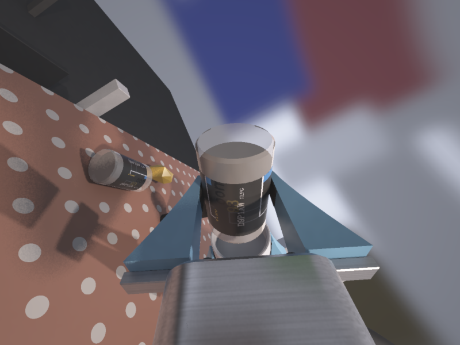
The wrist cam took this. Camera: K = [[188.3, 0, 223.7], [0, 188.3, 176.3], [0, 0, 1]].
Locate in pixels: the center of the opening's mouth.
[239, 234]
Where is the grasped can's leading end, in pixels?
[236, 219]
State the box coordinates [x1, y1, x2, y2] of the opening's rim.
[213, 213, 266, 259]
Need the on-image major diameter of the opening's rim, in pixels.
53 px
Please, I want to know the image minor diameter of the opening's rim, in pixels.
46 px
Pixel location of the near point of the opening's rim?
[244, 259]
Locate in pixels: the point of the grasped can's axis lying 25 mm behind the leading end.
[236, 200]
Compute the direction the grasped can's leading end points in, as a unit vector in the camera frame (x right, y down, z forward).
[0.06, 0.77, 0.63]
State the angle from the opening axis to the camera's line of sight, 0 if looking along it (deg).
34°
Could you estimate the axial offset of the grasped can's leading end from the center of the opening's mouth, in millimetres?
23.1 mm
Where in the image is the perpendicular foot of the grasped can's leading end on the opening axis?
[237, 219]
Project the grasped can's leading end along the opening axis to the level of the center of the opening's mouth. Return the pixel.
[239, 234]
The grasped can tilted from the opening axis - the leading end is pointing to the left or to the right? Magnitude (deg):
Left, 5°
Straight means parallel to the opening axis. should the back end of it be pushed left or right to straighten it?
left
